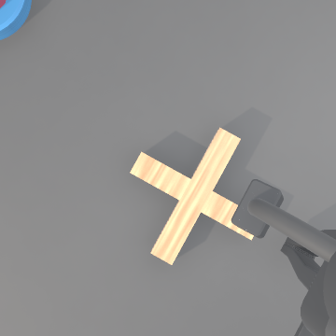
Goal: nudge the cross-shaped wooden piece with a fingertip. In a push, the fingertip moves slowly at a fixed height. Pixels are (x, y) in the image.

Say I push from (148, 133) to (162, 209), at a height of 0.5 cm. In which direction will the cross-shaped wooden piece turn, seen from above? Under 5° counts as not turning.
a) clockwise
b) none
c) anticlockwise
c

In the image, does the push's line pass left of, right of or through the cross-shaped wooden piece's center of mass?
Left of it
